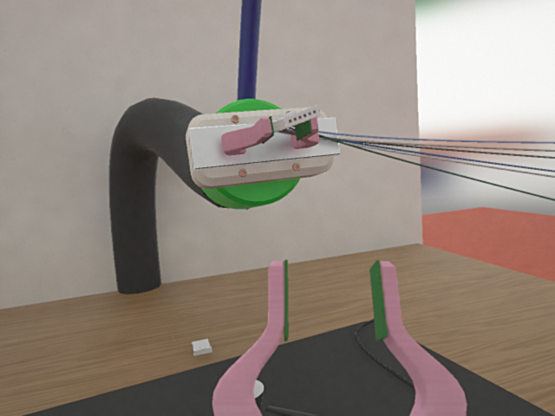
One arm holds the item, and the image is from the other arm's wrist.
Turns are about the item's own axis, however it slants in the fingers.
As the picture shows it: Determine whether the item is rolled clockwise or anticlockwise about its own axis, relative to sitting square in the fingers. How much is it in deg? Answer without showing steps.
anticlockwise, 15°

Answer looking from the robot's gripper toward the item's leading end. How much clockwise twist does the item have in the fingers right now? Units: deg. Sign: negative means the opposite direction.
15

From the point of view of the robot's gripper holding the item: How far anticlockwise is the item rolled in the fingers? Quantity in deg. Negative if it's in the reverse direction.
-15
